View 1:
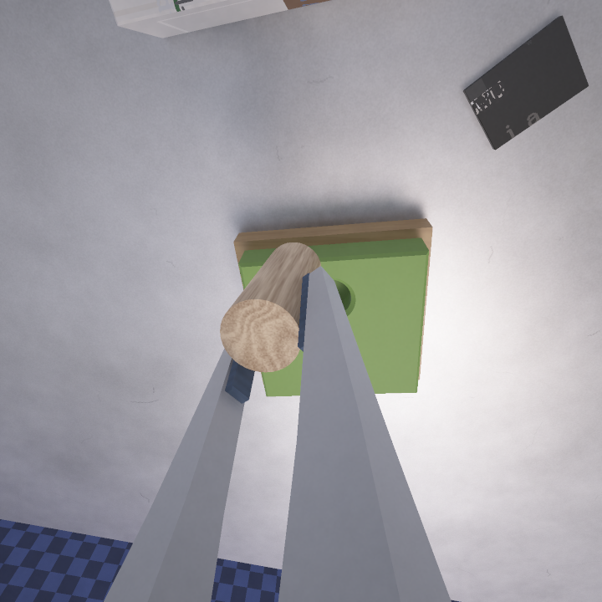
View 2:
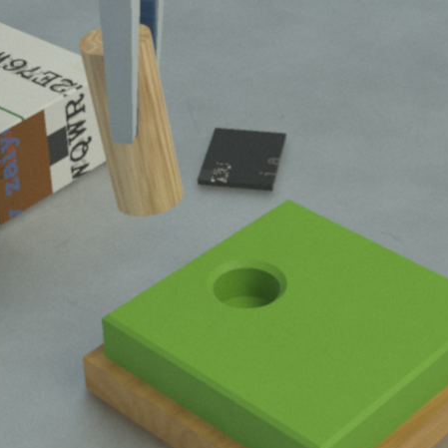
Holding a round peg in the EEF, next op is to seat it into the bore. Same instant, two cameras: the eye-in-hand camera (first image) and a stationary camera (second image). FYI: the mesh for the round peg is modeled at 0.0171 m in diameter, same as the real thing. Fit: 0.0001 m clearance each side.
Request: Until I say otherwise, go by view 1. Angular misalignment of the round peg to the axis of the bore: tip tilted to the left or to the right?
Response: right

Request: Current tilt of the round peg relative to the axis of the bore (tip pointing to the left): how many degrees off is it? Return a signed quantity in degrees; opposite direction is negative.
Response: -5

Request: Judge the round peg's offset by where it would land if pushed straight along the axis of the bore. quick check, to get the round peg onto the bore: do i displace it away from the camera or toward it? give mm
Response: away from the camera, 22.7 mm

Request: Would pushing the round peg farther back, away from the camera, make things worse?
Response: No

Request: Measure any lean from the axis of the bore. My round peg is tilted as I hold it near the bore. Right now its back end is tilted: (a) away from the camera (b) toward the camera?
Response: b
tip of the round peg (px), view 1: (294, 268)
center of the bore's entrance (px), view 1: (329, 300)
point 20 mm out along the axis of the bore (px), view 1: (329, 330)
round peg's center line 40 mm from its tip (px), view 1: (265, 327)
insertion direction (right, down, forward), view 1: [0.07, -0.51, 0.86]
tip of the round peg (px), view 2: (149, 198)
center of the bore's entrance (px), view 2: (246, 283)
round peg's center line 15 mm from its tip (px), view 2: (138, 146)
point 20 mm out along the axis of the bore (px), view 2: (246, 218)
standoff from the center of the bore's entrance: 19.9 mm
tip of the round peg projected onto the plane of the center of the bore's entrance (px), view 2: (153, 261)
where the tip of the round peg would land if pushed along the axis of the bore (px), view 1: (299, 244)

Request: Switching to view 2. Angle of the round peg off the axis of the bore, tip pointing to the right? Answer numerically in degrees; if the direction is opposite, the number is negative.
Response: 8

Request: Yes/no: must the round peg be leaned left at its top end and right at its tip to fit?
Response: no

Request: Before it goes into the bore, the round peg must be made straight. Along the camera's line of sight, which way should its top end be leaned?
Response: Toward the camera

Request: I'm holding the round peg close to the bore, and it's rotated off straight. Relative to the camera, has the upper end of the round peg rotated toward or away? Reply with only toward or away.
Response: away
